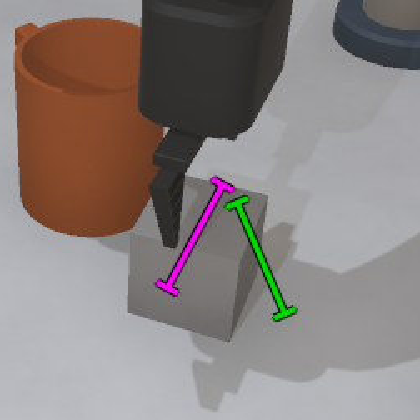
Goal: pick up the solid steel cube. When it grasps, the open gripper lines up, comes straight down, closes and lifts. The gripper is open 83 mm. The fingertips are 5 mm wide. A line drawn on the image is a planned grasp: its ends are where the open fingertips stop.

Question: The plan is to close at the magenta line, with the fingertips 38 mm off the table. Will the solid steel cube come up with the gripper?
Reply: Yes.
